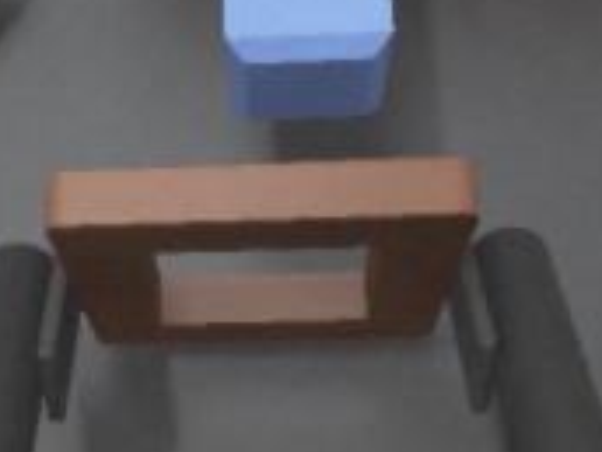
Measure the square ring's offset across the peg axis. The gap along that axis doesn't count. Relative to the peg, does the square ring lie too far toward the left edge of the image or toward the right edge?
It lies too far toward the left edge.
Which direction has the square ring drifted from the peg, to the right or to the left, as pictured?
It has drifted to the left.
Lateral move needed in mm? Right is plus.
5.7 mm
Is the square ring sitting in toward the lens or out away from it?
out
